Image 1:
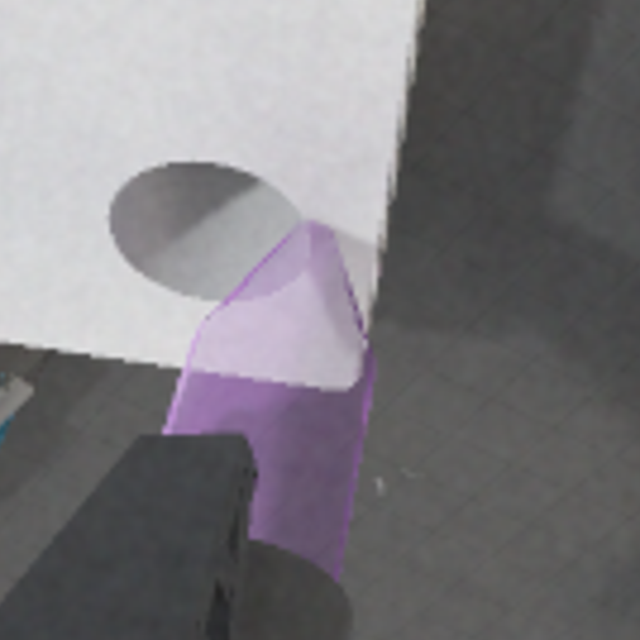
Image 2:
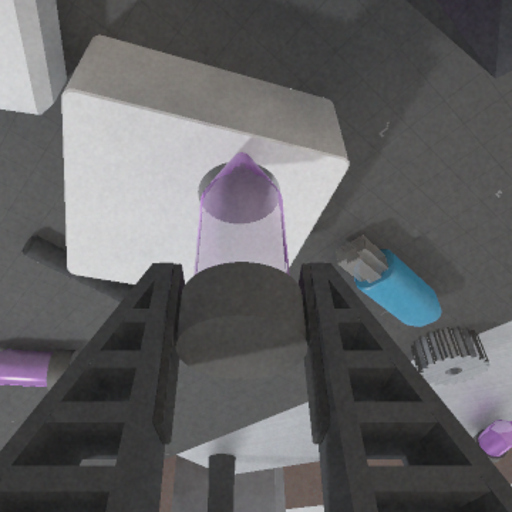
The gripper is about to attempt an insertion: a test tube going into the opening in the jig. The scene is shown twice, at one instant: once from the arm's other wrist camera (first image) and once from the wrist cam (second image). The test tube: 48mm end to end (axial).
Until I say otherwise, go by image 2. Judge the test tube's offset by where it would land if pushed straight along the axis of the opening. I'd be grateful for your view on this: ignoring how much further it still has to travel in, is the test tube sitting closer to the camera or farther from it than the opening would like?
closer
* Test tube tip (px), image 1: (313, 235)
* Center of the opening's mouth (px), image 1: (209, 234)
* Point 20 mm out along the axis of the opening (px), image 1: (156, 402)
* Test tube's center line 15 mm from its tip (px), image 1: (284, 358)
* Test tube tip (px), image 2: (241, 160)
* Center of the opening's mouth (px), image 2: (239, 194)
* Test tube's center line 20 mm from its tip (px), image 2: (241, 222)
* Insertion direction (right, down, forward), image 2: [0.00, -0.76, 0.65]
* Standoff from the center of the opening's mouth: 0.2 mm
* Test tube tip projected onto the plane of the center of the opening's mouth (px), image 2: (241, 159)
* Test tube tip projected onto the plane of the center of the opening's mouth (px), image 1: (313, 234)
